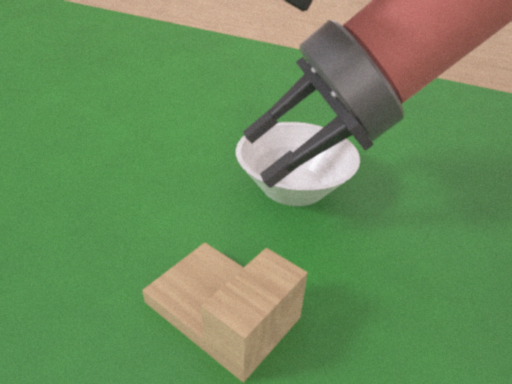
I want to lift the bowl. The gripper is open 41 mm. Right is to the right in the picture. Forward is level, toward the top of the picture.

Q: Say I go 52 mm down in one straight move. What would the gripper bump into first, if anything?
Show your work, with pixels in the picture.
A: Path of the gripper's tip: (255, 157) to (253, 218)
Height above the table: 45 mm to -7 mm
After 19 mm, a finger hits the bowl at (243, 155).
Answer: The bowl
